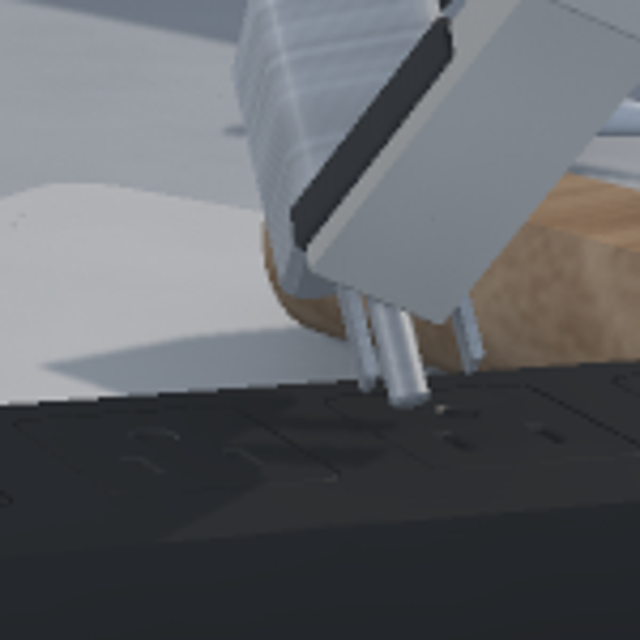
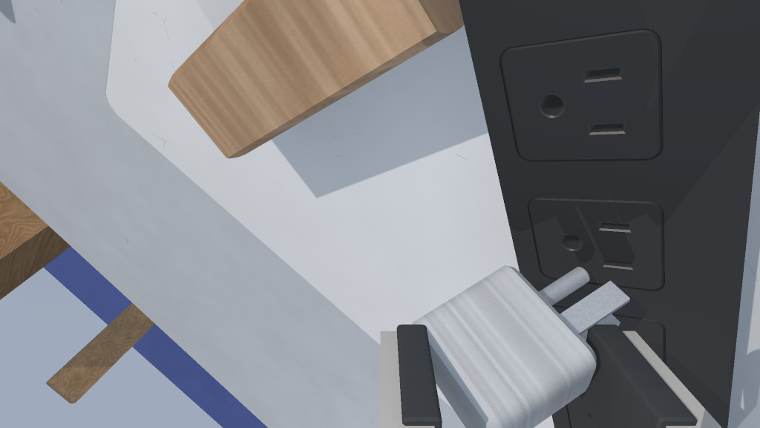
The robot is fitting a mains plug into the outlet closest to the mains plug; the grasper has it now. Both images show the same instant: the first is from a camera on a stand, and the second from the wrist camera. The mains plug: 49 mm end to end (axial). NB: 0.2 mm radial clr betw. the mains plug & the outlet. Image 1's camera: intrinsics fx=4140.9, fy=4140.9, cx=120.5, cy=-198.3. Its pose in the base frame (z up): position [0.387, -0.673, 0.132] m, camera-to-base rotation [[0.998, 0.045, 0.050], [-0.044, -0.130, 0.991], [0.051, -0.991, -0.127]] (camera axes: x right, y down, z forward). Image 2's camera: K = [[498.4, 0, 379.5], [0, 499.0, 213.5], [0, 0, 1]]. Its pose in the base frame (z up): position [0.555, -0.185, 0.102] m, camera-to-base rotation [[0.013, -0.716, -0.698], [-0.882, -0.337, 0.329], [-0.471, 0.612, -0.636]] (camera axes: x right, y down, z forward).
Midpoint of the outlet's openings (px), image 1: [482, 425]
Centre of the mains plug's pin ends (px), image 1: [417, 388]
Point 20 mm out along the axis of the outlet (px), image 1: [492, 262]
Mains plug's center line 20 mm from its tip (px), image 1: [378, 230]
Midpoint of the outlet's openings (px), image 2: [594, 244]
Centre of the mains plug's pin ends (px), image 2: [600, 288]
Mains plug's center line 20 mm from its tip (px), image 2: [540, 328]
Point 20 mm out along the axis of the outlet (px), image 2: [577, 299]
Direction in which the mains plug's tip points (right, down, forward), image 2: [0.86, -0.48, 0.19]
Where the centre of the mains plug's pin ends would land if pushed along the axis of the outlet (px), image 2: [604, 273]
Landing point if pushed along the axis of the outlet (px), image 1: [414, 435]
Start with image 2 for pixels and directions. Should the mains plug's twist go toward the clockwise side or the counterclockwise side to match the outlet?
counterclockwise
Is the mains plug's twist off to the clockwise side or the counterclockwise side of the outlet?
clockwise
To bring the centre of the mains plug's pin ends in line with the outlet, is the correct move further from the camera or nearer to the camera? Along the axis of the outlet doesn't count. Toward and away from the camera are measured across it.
Nearer
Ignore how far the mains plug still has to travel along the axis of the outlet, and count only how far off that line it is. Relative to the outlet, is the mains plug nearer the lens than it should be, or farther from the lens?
Farther
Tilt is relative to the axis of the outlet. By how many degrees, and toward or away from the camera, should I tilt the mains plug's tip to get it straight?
11 degrees, away from the camera.
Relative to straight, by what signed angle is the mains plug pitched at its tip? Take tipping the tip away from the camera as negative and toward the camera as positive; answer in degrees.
+11°
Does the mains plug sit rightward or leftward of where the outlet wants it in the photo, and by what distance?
Rightward, 4.3 mm
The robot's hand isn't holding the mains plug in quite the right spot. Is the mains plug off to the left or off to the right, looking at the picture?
It's off to the right.
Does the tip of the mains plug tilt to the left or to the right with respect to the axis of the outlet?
Right
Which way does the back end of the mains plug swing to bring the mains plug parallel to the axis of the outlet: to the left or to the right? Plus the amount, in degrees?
33° right
